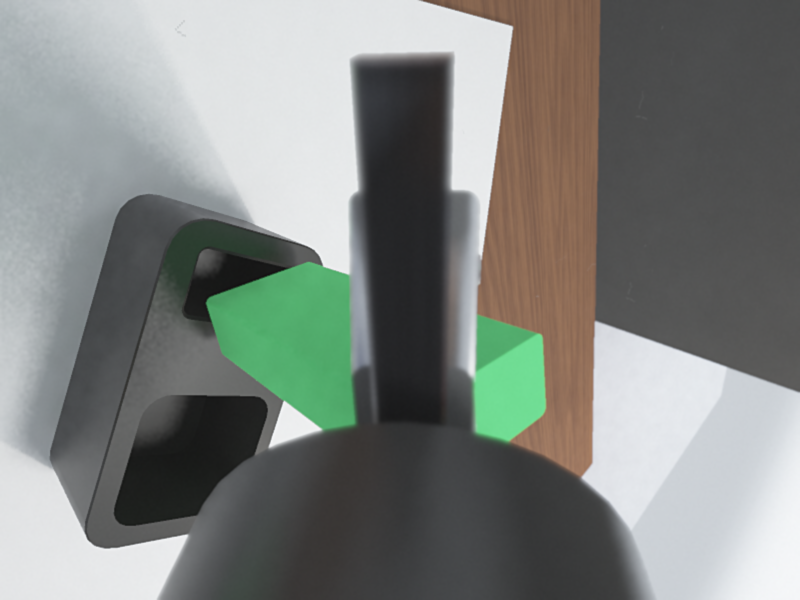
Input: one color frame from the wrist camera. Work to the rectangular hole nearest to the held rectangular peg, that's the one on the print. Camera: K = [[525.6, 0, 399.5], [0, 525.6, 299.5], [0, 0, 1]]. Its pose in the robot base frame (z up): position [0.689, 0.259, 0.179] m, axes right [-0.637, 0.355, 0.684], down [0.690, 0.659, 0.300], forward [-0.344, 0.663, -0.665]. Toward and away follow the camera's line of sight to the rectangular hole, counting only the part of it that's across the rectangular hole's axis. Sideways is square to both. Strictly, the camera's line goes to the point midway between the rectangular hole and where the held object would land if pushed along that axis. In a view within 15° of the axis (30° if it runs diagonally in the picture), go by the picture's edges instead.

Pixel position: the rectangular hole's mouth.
[248, 292]
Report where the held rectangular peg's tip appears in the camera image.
[269, 307]
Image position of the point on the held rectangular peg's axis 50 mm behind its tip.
[367, 356]
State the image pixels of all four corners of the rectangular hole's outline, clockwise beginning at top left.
[203, 248], [304, 272], [286, 328], [183, 315]
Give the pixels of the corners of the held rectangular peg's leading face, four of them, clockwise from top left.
[205, 299], [312, 260], [323, 314], [223, 357]
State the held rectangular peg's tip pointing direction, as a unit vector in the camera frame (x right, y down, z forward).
[-0.63, -0.21, 0.75]
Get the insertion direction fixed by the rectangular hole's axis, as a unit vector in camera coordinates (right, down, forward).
[-0.68, -0.30, 0.67]
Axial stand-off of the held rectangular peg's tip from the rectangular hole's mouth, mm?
8.1 mm
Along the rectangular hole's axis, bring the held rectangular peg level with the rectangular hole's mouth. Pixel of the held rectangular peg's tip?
[255, 299]
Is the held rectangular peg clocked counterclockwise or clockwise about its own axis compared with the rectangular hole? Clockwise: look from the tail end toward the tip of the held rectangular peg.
Counterclockwise
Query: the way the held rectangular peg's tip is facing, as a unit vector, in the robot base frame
[0.00, 0.13, -0.99]
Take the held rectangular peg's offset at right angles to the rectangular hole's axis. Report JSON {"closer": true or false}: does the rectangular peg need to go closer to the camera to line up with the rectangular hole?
{"closer": true}
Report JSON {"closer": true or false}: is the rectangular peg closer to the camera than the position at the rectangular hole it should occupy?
{"closer": false}
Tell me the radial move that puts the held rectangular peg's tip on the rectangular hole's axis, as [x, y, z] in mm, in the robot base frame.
[0.3, -3.5, 0.0]
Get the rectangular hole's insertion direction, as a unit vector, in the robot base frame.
[0.00, 0.00, -1.00]
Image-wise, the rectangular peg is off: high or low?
Low
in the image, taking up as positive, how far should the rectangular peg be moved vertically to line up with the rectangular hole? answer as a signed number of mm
+0.8 mm
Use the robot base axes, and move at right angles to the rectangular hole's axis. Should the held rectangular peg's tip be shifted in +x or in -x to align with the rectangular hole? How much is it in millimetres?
+x, 0.3 mm
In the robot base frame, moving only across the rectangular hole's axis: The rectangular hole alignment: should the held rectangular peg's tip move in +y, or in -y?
-y
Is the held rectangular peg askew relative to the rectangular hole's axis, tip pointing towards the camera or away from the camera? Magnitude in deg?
Away, 7°
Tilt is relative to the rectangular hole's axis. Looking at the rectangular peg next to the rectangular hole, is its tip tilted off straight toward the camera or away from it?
Its tip is tilted off away from the camera.
